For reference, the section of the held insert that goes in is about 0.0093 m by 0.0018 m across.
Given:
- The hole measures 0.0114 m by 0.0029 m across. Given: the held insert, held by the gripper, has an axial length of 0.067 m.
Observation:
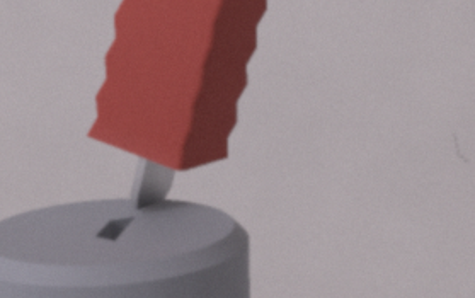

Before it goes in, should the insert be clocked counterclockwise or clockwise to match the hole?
counterclockwise

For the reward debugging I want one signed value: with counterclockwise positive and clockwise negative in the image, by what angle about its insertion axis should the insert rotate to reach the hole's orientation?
18.9°

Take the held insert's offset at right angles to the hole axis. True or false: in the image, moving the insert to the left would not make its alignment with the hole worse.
True

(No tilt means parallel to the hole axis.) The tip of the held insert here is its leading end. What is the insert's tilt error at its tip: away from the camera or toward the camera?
The tip is off by 5.6° away from the camera.

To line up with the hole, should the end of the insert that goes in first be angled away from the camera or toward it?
toward

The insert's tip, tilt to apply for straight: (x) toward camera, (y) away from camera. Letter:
x

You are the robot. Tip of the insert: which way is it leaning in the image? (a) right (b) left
b

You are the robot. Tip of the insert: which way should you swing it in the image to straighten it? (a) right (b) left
a

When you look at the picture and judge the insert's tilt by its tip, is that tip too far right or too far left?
The tip is too far left.

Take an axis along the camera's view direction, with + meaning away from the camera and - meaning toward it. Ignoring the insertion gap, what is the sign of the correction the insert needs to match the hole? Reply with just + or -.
-

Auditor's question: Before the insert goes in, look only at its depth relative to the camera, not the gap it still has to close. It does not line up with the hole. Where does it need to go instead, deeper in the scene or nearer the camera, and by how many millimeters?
Nearer the camera, 9.9 mm
